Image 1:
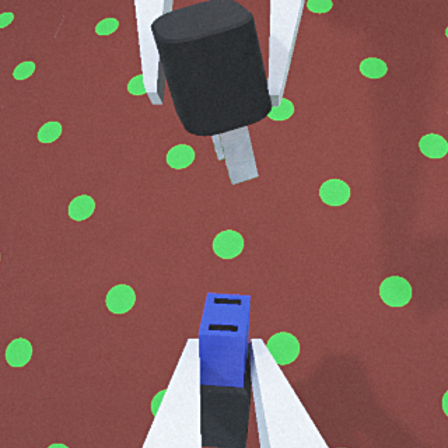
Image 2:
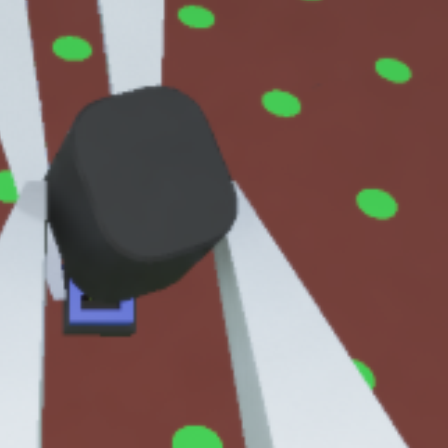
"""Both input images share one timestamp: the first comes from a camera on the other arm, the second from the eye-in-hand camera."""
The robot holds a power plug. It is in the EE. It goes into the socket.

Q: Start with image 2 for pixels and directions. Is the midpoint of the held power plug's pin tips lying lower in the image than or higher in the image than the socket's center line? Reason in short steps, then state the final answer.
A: Tip at [92, 252], socket at [101, 269]
Gap along the axis ≈ 41.6 mm
Pushed straight in, it lands at [88, 274]
Its miss has a component of 5.0 px toward the bottom of the picture
Scale that way ≈ 5.23 px/mm
Offset = 5.0 / 5.23 = 1.0 mm
=> lower
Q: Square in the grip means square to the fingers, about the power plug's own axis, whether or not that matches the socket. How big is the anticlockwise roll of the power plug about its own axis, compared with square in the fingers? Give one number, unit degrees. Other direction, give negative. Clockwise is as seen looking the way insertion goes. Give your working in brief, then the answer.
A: Across its tip, its midline runs from [77, 212] to [108, 294]
Square in the fingers, that would run from [92, 210] to [92, 296]
So it's rolled about 20° anticlockwise
=> 20
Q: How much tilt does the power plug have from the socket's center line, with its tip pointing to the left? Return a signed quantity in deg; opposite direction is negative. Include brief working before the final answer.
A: Tip at [92, 252]
30 mm back along its center line: [139, 191]
If it were straight, that would be at [97, 231]
The difference has a component of 43.4 px to the right
At about 7.37 px/mm, that's 43.4 / 7.37 = 5.9 mm
Its rear end leans asin(5.9 / 30) = 11° that way, so its tip points to the left
=> 11
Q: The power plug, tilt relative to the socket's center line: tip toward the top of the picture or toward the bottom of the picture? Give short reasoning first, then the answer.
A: Tip at [92, 252]
30 mm back along its center line: [139, 191]
If it were straight, that would be at [97, 231]
The difference has a component of 41.3 px toward the top of the picture
At about 7.32 px/mm, that's 41.3 / 7.32 = 5.6 mm
Its rear end leans asin(5.6 / 30) = 11° that way, so its tip points toward the bottom of the picture
=> down
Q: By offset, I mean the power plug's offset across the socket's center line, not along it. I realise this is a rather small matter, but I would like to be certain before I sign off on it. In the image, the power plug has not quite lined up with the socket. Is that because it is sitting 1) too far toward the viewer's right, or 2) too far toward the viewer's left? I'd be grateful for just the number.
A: 2
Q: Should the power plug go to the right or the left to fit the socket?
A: It should go to the right.
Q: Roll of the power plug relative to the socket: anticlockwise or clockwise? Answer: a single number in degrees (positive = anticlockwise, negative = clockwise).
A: 19
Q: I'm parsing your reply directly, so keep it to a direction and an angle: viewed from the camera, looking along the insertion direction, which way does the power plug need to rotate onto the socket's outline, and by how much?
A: clockwise 19°
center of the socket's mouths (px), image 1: [225, 314]
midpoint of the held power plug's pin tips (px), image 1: [237, 167]
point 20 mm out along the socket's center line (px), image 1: [226, 248]
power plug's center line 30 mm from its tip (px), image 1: [208, 53]
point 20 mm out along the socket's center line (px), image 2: [104, 259]
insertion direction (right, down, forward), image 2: [0.03, 0.10, 0.99]
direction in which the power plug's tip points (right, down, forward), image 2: [-0.17, 0.28, 0.94]
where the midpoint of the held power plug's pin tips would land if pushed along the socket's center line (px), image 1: [235, 312]
